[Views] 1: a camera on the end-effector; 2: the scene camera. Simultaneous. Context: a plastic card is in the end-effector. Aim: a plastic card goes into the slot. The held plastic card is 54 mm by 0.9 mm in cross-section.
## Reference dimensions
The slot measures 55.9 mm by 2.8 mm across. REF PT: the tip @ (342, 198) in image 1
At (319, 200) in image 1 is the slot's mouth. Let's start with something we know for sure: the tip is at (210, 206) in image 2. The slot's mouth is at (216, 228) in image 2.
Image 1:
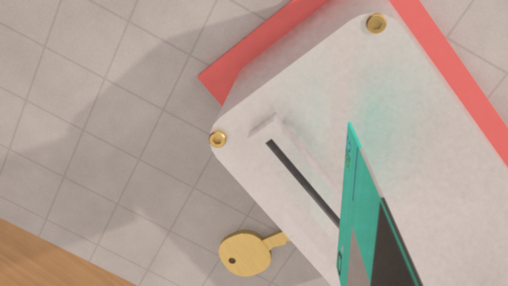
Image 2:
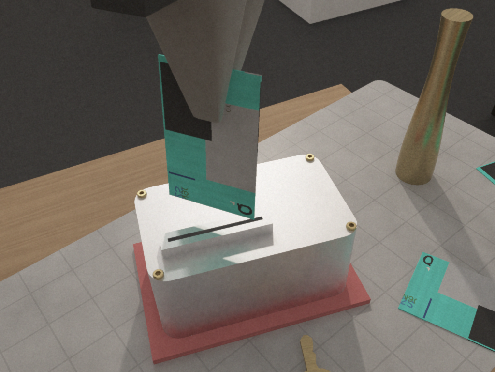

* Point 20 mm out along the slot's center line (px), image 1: (318, 233)
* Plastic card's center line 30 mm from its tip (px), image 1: (360, 255)
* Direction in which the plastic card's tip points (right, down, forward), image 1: [-0.01, -0.42, 0.91]
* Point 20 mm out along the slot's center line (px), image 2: (213, 204)
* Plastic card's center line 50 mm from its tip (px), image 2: (209, 130)
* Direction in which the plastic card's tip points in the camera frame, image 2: [-0.03, 0.80, 0.59]
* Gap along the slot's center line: 8.5 mm
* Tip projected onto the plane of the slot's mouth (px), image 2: (211, 216)
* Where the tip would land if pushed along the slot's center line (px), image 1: (342, 185)
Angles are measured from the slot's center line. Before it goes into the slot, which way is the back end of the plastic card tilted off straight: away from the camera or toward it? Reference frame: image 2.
The back end is tilted 7° away from the camera.
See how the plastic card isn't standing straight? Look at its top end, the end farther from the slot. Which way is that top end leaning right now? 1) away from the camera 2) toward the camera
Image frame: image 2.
1
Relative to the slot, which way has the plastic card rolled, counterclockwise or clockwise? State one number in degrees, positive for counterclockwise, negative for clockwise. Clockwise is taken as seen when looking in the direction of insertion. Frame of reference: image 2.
-40
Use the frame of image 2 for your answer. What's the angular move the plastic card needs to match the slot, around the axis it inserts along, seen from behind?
40 degrees counterclockwise
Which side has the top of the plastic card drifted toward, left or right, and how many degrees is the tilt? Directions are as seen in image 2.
Right, 4°
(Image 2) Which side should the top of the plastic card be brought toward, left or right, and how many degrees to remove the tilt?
Left, 4°
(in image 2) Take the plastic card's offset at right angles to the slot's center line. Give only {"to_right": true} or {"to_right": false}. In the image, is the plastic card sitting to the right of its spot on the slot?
{"to_right": false}
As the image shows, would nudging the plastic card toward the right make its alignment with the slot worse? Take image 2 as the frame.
No
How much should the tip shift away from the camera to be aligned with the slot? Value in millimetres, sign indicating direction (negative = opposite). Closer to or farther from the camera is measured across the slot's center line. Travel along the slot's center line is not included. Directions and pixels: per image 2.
-9.6
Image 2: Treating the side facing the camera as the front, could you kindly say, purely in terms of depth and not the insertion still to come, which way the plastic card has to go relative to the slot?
Toward the front
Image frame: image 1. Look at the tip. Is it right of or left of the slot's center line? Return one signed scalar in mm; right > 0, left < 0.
7.9
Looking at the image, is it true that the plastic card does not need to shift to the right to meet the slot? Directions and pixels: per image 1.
Yes
